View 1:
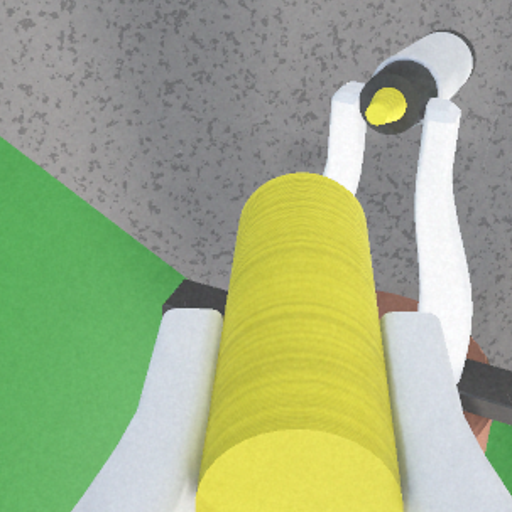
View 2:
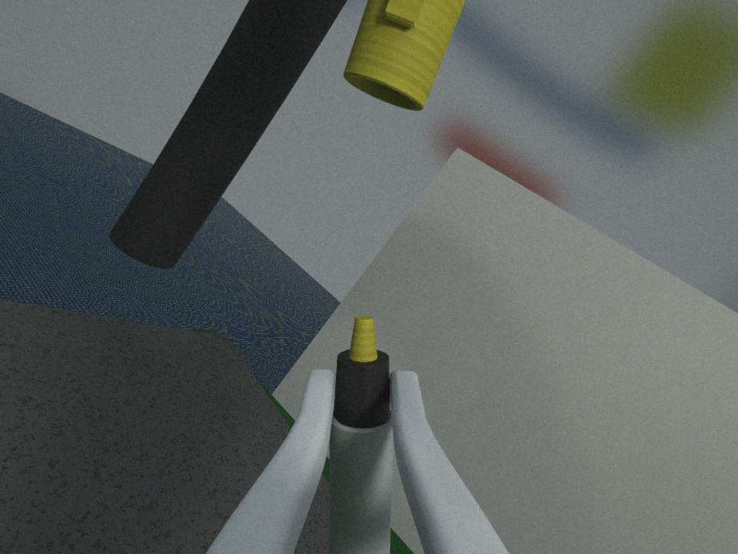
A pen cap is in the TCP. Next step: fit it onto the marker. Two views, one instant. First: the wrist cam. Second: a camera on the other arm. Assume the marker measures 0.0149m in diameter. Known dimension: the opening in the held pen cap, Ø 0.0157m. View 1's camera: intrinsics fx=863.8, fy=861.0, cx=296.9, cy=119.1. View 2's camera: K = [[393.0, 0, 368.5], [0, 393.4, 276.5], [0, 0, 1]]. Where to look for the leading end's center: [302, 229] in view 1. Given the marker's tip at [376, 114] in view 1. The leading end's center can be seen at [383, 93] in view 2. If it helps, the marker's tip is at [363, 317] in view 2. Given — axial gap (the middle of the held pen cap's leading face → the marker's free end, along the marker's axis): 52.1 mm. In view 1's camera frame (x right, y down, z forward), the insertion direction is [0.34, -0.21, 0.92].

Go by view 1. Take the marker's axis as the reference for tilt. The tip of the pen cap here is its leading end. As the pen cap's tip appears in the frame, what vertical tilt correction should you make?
Tip tilted down
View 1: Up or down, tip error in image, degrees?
Up 9°
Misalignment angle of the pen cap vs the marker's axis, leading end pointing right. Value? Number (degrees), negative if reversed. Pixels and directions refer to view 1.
-19
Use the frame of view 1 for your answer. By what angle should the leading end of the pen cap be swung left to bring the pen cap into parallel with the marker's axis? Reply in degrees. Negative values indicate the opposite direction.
-19
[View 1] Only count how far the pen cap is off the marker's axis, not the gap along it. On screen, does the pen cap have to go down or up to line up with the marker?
Up
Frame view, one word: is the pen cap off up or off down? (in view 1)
down
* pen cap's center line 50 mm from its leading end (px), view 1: [299, 485]
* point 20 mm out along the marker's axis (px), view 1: [348, 136]
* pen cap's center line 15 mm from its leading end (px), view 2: [409, 21]
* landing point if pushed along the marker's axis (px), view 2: [377, 324]
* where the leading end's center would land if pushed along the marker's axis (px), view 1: [387, 146]
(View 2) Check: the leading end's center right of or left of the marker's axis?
right
